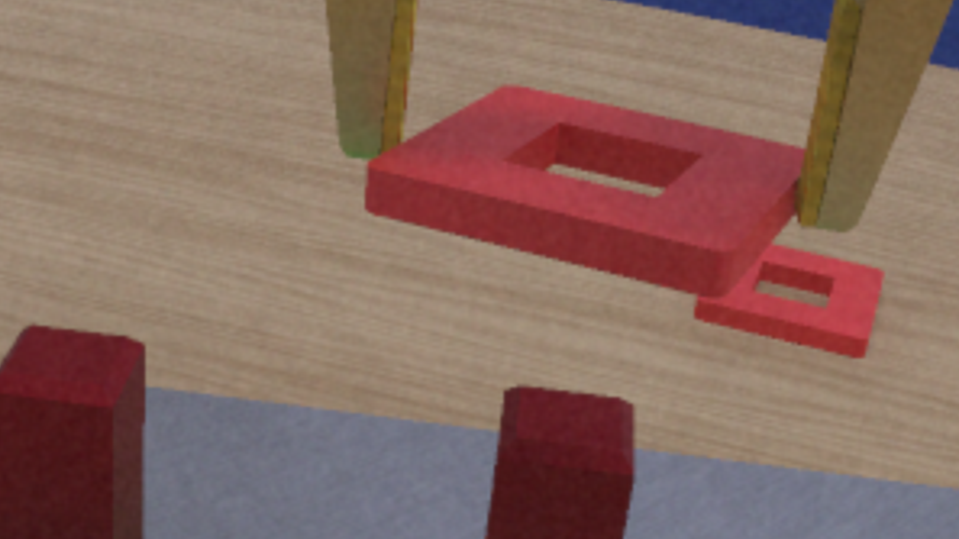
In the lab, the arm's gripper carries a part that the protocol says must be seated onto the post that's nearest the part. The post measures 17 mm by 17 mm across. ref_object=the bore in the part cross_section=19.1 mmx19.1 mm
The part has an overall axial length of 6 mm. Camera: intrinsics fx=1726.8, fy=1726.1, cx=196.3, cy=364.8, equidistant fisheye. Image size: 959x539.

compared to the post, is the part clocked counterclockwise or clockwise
clockwise

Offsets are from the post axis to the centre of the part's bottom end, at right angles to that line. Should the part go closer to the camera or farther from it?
Closer

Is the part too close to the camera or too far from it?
Too far

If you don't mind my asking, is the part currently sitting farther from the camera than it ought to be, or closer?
farther

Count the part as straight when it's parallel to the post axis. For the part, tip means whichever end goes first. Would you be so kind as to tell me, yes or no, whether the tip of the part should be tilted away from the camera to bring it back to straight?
Yes

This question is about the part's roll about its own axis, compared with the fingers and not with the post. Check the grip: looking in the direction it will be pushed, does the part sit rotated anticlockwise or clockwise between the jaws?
It sits rotated clockwise between the jaws.
